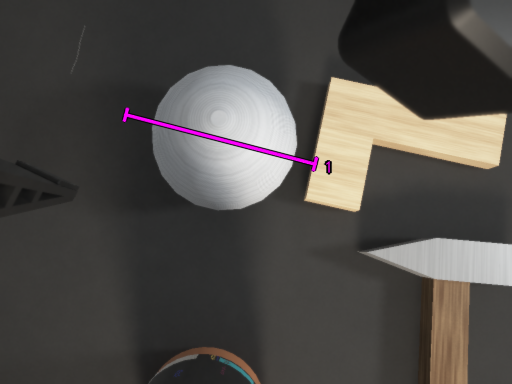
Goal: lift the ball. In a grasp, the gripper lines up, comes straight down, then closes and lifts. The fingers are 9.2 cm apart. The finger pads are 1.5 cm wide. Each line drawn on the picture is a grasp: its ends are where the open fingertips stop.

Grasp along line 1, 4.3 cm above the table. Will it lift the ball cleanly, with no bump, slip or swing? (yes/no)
yes
